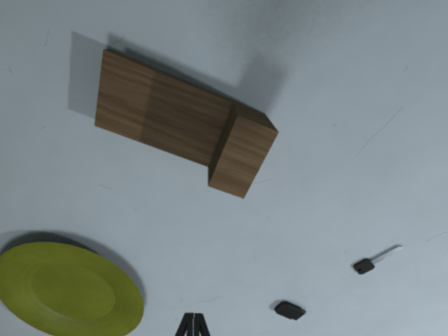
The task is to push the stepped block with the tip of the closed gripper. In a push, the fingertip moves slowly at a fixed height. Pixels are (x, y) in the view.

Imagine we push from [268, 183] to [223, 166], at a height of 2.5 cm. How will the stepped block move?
It slides, and turns clockwise by about 10° (seen from above).
